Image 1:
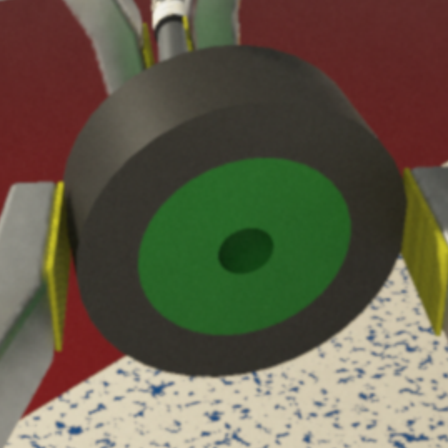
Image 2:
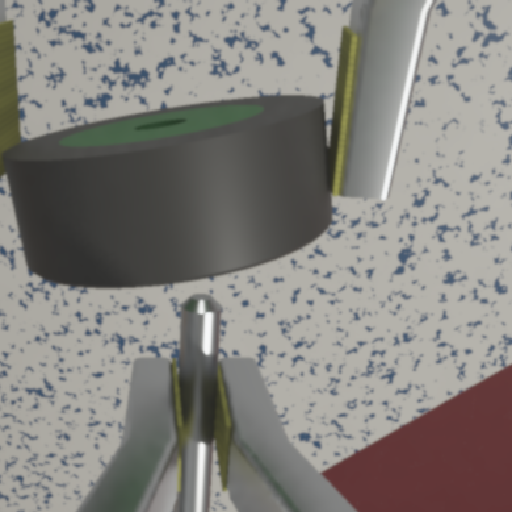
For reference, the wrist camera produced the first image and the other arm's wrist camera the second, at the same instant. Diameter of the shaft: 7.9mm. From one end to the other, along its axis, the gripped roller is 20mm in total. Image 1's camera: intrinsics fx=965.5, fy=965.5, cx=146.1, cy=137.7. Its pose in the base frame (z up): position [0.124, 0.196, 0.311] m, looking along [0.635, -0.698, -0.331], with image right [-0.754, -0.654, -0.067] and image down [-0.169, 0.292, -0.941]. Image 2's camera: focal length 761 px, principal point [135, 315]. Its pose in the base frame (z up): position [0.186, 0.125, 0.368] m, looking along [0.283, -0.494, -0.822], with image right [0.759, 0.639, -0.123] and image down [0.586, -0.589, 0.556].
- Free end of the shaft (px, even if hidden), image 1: [185, 168]
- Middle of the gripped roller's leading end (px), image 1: [214, 182]
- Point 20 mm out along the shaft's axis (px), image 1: [191, 231]
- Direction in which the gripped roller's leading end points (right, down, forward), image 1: [-0.19, -0.51, 0.84]
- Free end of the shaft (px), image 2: [201, 296]
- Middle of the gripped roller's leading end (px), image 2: [177, 237]
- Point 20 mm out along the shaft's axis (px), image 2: [206, 193]
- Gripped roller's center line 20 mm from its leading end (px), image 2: [160, 124]
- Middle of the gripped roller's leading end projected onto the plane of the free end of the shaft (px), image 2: [174, 305]
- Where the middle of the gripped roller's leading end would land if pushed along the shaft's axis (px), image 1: [209, 143]
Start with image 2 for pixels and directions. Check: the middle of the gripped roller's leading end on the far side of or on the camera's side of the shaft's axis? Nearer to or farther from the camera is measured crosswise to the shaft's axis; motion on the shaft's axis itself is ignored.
Camera's side
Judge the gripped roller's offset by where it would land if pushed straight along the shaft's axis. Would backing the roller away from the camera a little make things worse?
No
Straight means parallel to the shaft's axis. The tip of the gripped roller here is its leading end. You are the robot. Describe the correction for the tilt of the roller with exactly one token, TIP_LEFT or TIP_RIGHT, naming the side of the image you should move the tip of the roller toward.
TIP_LEFT
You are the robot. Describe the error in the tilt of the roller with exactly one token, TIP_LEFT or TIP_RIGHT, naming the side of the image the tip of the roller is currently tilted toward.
TIP_RIGHT
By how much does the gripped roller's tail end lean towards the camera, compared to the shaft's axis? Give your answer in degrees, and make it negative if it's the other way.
0
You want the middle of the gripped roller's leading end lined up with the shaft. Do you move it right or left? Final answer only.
Right
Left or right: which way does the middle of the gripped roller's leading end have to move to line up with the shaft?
Right
